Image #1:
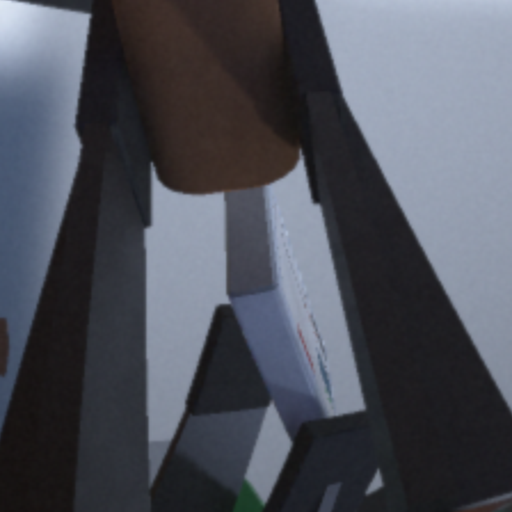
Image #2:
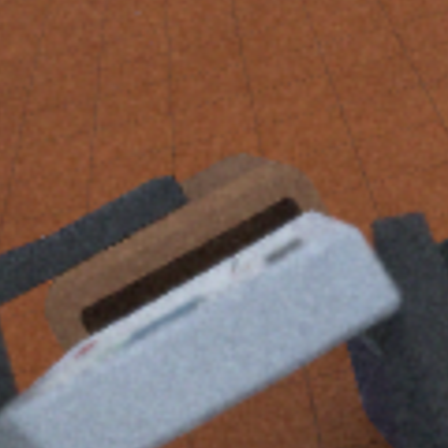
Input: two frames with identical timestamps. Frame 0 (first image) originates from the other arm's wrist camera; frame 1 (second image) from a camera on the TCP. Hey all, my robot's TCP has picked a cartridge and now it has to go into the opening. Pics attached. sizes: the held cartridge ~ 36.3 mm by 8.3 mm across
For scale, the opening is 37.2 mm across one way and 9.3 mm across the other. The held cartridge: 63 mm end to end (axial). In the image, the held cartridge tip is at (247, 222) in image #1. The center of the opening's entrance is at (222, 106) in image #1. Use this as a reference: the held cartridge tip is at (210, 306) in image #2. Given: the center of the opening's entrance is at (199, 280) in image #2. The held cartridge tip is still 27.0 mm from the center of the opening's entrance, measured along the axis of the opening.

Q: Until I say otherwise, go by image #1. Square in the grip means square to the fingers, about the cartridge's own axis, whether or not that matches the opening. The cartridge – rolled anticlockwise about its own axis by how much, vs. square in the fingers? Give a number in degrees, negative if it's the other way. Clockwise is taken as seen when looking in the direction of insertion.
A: 22.5
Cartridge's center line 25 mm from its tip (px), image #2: (203, 326)
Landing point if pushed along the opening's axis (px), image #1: (223, 107)
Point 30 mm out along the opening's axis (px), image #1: (249, 232)
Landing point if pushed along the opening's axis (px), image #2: (197, 280)
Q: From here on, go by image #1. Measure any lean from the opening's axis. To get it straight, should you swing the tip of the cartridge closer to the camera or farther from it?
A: closer
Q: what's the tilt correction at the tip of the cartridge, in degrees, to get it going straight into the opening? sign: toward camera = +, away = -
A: +3.9°
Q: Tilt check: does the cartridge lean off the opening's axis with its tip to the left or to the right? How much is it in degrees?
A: 5.1° left
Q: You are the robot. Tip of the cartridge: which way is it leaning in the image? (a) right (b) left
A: b
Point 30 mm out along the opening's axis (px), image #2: (213, 308)
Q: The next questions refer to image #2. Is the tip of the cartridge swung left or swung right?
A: It's swung right.
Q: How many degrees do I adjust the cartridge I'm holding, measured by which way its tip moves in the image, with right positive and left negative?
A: -5.7°
